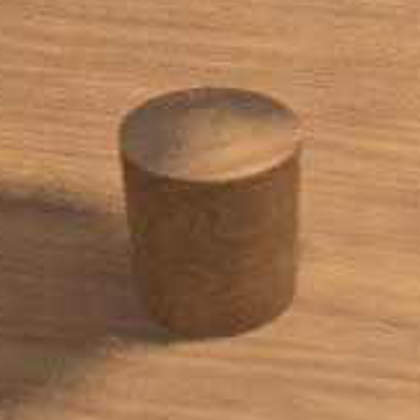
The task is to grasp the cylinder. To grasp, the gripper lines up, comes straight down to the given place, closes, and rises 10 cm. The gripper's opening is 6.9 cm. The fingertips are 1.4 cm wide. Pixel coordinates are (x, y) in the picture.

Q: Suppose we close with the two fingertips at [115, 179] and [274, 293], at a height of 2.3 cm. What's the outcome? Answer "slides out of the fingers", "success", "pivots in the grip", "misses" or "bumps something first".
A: success
